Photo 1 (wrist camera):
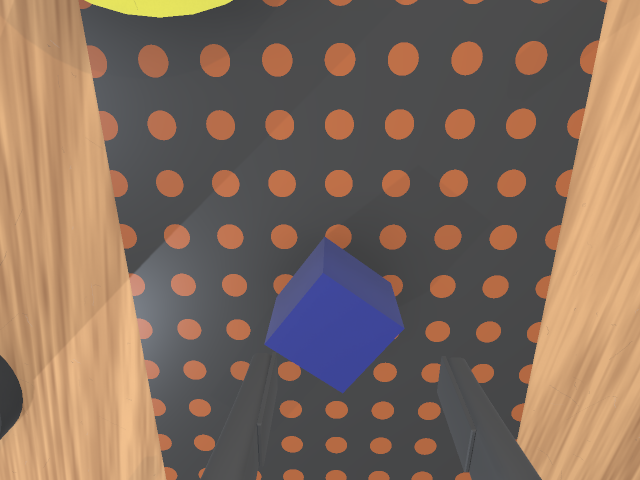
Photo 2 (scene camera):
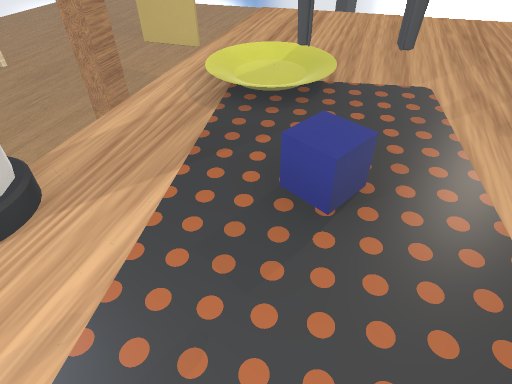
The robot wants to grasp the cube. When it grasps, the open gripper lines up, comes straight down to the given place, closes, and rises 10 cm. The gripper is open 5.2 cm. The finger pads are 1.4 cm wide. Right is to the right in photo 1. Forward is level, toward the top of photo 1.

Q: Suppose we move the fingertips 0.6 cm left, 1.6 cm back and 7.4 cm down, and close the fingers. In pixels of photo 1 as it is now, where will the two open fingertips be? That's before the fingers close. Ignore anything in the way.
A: (283, 302) and (387, 304)

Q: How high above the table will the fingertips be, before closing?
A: 2.1 cm

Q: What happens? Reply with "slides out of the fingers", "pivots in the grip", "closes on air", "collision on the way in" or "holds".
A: collision on the way in
